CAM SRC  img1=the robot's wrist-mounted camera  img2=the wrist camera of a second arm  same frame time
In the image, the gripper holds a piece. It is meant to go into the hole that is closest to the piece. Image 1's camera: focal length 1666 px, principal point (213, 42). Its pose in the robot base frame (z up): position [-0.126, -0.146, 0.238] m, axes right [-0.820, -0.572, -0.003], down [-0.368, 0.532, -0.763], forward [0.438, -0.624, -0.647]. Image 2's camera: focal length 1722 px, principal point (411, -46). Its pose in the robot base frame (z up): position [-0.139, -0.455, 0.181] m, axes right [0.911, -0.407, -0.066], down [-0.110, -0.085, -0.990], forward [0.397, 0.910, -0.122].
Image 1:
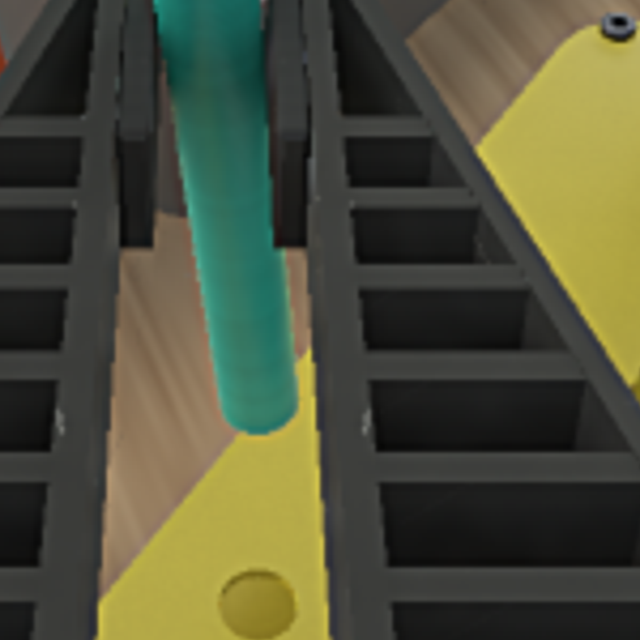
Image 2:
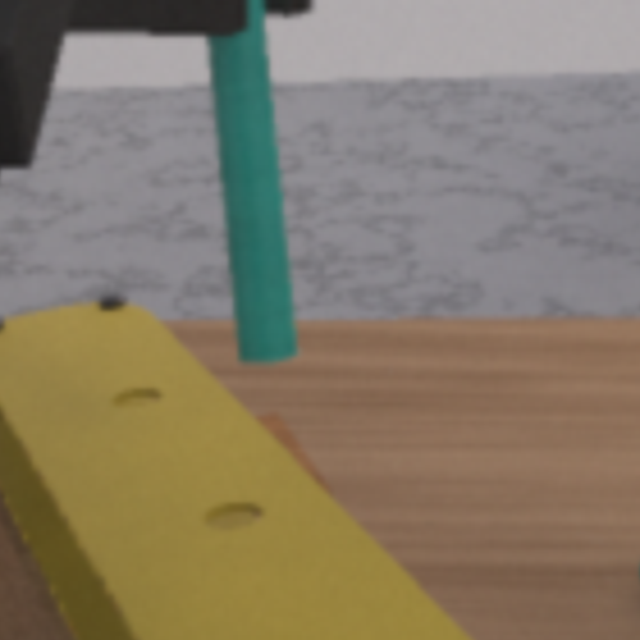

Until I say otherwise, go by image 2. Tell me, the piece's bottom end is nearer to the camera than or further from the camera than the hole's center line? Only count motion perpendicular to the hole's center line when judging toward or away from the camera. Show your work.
Image 2: leading end at (268, 356), hole at (233, 515)
Image 1: leading end at (259, 400), hole at (258, 604)
Let g be the gap along the axis, d the offset away from image 2's camera, and s the offset to the right in image 2
s ≈ 6.7 mm
In image 2 it looks 20.2 mm out along the axis: 0.91 g + 0.41 d - 0.01 s = 20.2
In image 1 it looks 19.9 mm out along the axis: 0.52 g - 0.56 d + 0.65 s = 19.9
Solving: g = 24.5 mm, d = -5.0 mm
So: nearer
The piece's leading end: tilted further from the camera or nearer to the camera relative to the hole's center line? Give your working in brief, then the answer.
If it were straight, the piece would be seen about 70° from end-on
It's seen about 78° from end-on
Its upper end leans 78 - 70 = 8° further from the camera, so its leading end points nearer to the camera
So: nearer
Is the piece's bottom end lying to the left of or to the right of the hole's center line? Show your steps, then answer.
Leading end at (268, 356), hole at (233, 515)
Gap along the axis ≈ 24.6 mm
Pushed straight in, it lands at (282, 526)
Its miss has a component of 47.8 px to the right
Scale that way ≈ 7.16 px/mm
Offset = 47.8 / 7.16 = 6.7 mm
So: right
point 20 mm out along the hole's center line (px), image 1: (261, 496)
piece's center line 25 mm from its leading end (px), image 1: (240, 252)
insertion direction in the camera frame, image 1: [0.00, 0.76, 0.65]
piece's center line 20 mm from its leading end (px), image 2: (254, 212)
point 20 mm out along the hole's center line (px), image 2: (222, 380)
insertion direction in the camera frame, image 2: [0.07, 0.99, 0.12]
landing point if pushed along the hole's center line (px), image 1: (256, 536)
